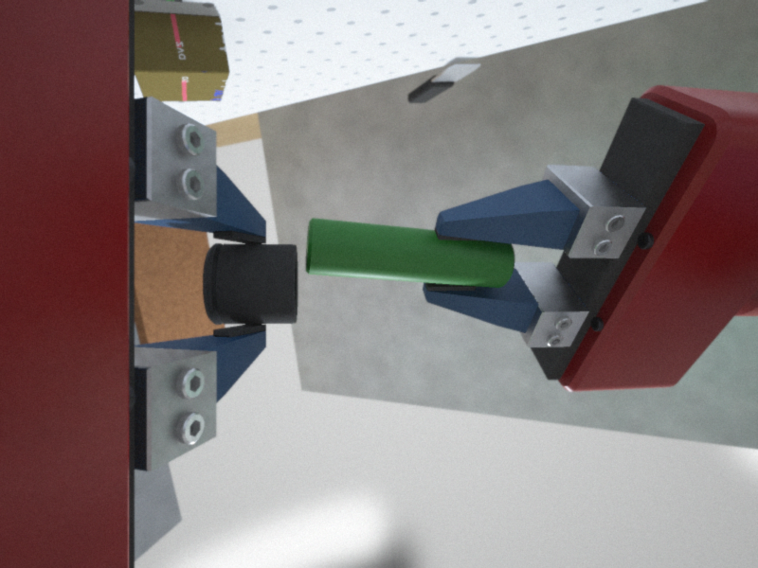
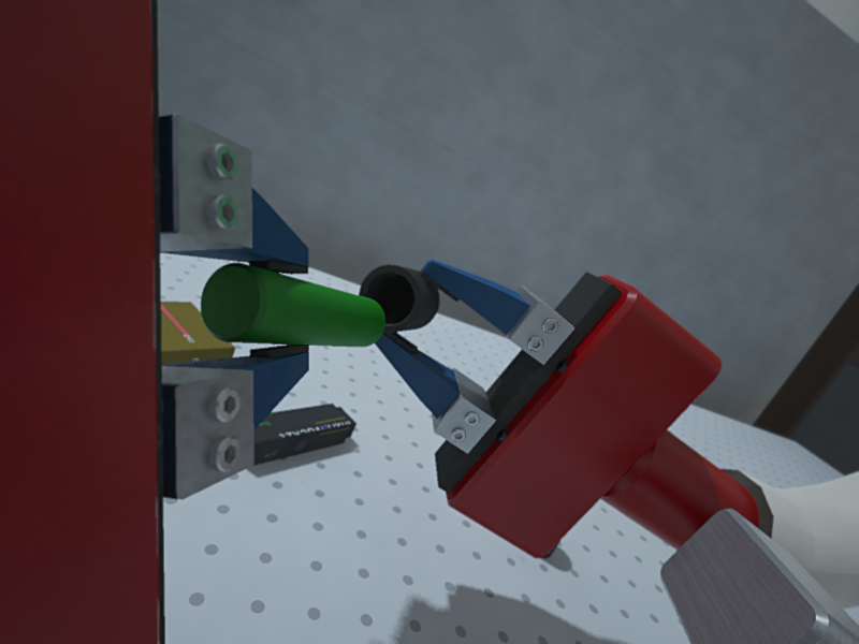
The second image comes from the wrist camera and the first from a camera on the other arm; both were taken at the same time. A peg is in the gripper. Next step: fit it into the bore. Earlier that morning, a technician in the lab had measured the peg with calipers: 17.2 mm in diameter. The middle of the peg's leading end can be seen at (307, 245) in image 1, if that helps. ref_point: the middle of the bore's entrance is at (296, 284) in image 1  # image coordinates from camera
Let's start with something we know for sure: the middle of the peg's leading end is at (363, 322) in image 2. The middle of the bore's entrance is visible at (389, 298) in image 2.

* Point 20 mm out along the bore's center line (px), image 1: (362, 284)
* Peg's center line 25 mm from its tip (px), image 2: (326, 316)
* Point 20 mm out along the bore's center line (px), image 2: (364, 296)
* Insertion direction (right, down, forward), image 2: [0.29, -0.02, 0.96]
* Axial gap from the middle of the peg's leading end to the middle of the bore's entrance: 3 mm
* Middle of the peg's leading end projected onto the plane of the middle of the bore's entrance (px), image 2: (367, 322)
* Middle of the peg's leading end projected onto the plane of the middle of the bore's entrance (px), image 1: (296, 245)

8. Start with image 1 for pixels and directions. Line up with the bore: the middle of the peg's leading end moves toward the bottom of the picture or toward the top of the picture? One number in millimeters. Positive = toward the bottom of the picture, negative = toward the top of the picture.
12

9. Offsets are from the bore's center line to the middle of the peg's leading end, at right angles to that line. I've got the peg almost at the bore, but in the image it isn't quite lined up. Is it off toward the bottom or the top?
top

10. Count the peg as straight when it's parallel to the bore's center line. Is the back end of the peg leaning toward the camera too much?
No

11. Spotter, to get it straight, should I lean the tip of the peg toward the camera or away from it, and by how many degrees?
Away from the camera, 3.5°

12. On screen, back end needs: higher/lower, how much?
Higher, 4.0°

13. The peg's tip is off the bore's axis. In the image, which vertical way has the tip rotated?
Up

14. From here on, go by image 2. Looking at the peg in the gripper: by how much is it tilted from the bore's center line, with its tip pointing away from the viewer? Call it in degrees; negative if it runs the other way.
-0.4
